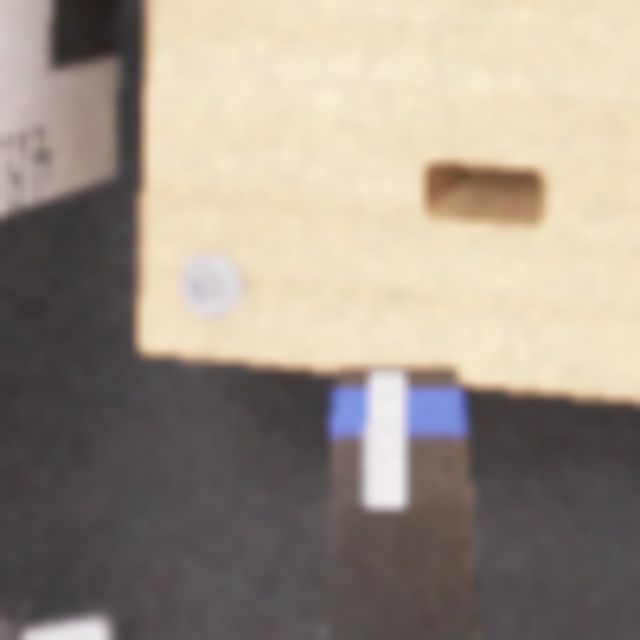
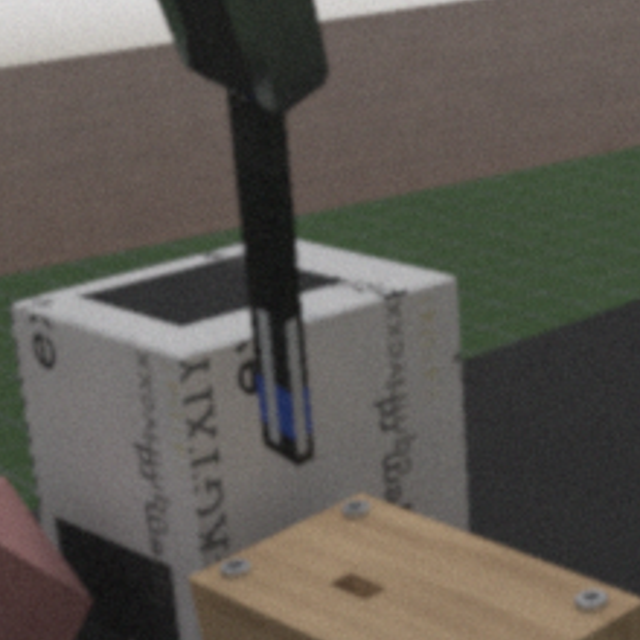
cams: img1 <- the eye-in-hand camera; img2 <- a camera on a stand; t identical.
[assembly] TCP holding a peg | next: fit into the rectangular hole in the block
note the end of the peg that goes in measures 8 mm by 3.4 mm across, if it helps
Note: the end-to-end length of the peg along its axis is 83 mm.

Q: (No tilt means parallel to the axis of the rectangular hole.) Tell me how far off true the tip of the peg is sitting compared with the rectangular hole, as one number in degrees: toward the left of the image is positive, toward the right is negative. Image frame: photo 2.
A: 4°
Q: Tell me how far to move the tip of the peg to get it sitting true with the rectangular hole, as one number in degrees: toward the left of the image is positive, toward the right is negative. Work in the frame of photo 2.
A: -4°
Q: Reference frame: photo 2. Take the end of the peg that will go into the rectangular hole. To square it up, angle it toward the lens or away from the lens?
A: Toward the lens
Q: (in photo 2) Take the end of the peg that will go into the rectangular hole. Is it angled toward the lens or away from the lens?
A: Away from the lens
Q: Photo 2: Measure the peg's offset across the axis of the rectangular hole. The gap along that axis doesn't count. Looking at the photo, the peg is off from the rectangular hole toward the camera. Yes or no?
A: Yes
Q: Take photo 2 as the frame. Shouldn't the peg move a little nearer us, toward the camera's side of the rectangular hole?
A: No
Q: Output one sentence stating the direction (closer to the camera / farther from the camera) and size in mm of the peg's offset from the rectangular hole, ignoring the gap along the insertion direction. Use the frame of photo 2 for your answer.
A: The peg is 3.6 mm closer to the camera.
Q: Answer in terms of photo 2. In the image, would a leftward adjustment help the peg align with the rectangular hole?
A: No
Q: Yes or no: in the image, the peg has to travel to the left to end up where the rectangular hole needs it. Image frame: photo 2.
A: No
